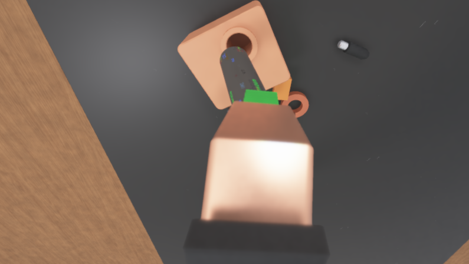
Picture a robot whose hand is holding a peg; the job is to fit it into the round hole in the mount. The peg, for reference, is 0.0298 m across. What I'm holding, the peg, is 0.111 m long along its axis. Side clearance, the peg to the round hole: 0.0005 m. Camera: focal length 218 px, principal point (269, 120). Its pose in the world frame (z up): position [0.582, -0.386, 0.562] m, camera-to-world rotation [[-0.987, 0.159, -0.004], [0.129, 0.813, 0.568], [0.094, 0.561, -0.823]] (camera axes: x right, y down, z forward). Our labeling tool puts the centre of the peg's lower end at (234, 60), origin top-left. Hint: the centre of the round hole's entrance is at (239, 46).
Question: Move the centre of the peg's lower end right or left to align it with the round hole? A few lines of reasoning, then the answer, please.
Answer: Tip at (234, 60), round hole at (239, 46)
Gap along the axis ≈ 45.9 mm
Pushed straight in, it lands at (235, 47)
Its miss has a component of 3.6 px left
Scale that way ≈ 0.85 px/mm
Offset = 3.6 / 0.85 = 4.2 mm
Answer: right
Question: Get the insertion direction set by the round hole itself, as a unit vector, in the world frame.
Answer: [0.00, 0.00, -1.00]
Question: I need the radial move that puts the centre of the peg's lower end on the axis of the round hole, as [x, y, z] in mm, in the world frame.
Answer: [-4.6, -0.6, 0.0]
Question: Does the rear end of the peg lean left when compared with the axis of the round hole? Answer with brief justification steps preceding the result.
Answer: Tip at (234, 60)
50 mm back along its center line: (244, 86)
If it were straight, that would be at (232, 80)
The difference has a component of 12.8 px right
At about 1.19 px/mm, that's 12.8 / 1.19 = 10.8 mm
Its rear end leans asin(10.8 / 50) = 12° that way, so its tip points left
Answer: no
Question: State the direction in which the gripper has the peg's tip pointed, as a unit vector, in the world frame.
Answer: [0.18, -0.15, -0.97]
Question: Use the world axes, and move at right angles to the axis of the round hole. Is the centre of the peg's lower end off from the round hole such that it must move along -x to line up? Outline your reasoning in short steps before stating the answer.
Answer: Move right ≈ 4.2 mm, along [-0.96, 0.29, 0.00]
Move farther from the camera ≈ -1.9 mm, along [0.29, 0.96, 0.00]
x: 4.2 × -0.96 + -1.9 × 0.29 = -4.6 mm
Answer: yes
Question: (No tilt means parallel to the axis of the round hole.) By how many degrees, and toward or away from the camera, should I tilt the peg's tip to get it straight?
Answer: 5 degrees, away from the camera.
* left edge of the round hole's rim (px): (226, 44)
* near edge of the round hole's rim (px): (240, 33)
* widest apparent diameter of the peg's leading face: 29 px
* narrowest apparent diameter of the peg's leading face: 27 px
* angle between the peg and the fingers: 19 deg
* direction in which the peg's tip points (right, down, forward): [-0.29, -0.64, 0.71]
